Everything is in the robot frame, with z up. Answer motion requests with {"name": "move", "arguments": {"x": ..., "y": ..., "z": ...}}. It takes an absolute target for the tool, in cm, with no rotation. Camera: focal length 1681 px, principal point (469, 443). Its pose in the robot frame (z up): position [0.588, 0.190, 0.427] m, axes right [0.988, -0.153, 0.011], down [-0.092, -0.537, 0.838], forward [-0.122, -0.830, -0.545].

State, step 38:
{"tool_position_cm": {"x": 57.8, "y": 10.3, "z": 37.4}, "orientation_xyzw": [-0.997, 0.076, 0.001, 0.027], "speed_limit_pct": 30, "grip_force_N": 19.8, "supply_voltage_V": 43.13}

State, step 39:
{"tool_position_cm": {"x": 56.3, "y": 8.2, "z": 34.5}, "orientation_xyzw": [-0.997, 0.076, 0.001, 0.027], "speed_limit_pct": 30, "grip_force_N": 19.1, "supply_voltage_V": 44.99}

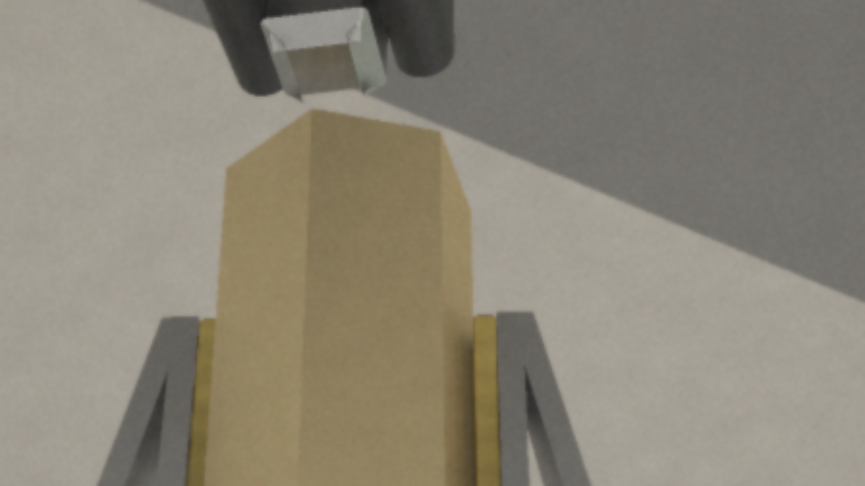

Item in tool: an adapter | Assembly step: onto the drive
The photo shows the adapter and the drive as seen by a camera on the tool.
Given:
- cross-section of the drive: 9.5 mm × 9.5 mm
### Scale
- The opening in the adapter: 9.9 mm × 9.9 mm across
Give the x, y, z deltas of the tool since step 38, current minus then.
{"x": -1.5, "y": -2.1, "z": -2.9}
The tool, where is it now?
{"x": 56.3, "y": 8.2, "z": 34.5}
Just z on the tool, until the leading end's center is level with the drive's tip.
{"name": "move", "arguments": {"x": 56.3, "y": 8.2, "z": 33.4}}
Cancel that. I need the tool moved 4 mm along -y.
{"name": "move", "arguments": {"x": 56.3, "y": 7.8, "z": 34.5}}
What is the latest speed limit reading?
30%
